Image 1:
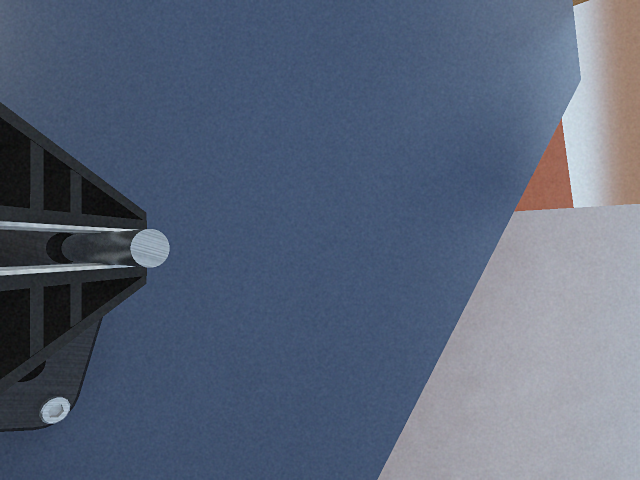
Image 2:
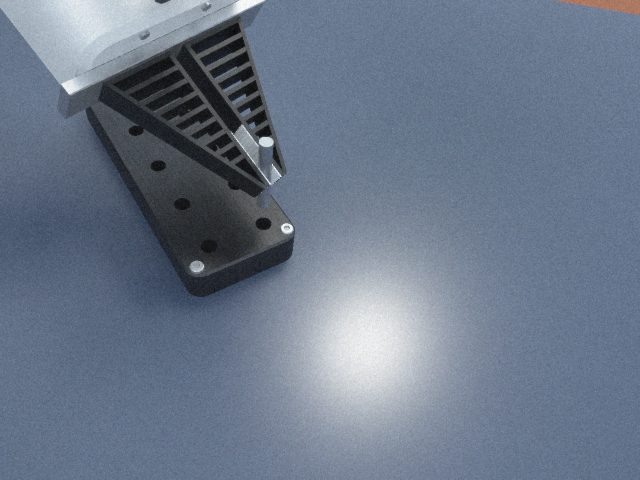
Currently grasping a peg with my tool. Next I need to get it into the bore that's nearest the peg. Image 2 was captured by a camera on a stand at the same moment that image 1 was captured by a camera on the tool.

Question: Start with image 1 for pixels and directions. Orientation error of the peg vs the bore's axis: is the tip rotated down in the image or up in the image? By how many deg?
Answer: 0 degrees
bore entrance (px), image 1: (64, 248)
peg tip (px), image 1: (77, 248)
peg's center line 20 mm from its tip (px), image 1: (106, 248)
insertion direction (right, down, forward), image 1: [-0.73, 0.00, 0.68]
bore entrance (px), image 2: (263, 223)
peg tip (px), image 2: (263, 203)
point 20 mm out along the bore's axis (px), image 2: (264, 197)
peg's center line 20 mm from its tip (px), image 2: (264, 175)
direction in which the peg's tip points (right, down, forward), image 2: [-0.11, 0.61, 0.79]
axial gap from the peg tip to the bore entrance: 15.1 mm
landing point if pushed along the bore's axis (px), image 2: (262, 222)
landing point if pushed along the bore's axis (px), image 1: (60, 248)
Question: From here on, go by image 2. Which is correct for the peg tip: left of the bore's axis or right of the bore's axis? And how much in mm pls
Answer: 0.7 mm left
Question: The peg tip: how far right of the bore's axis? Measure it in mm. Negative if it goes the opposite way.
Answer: -0.7
